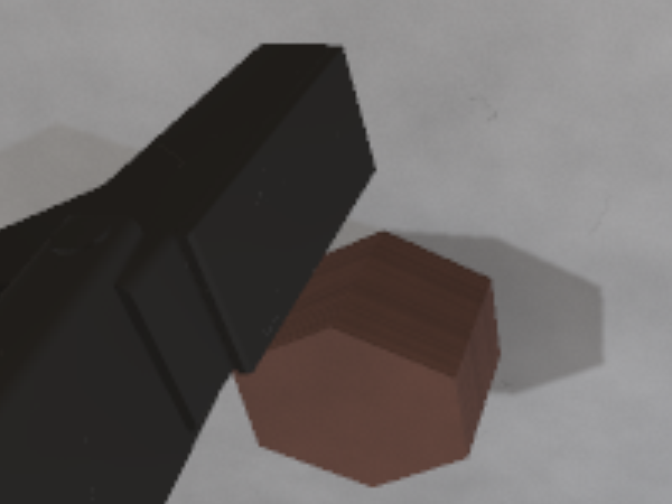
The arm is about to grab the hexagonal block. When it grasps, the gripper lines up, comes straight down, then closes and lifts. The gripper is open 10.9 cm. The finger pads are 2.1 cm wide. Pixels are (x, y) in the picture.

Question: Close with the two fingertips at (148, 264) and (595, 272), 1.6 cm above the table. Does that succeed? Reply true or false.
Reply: false
